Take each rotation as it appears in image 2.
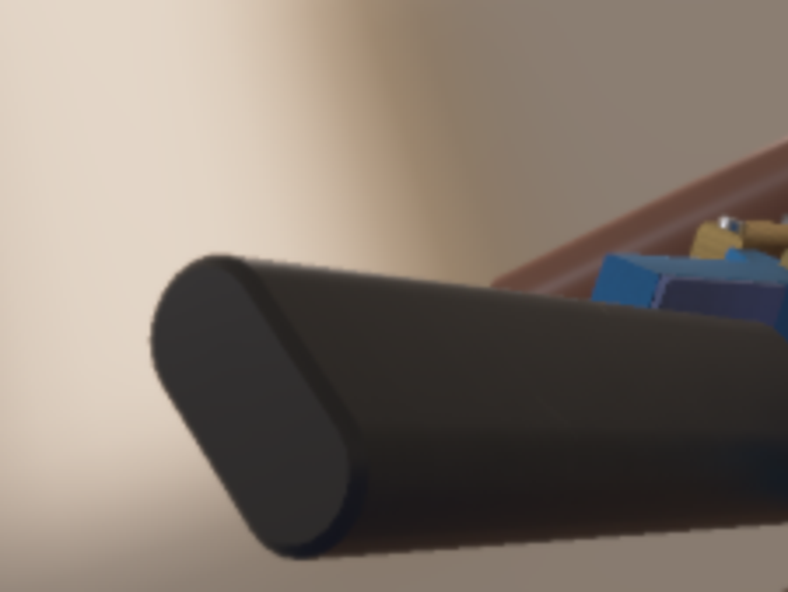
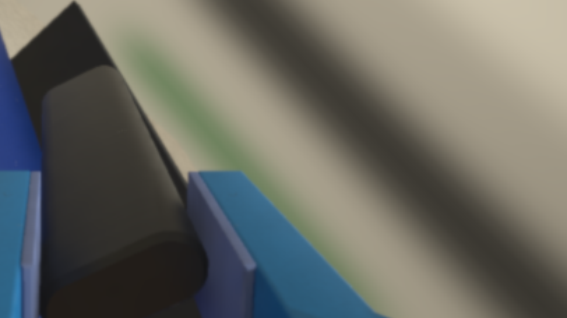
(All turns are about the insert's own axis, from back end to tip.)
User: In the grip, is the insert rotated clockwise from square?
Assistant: no
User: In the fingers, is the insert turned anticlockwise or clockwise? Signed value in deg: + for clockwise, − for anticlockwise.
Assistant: -27
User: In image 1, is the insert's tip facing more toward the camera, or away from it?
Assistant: toward
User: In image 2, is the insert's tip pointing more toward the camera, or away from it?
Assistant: away
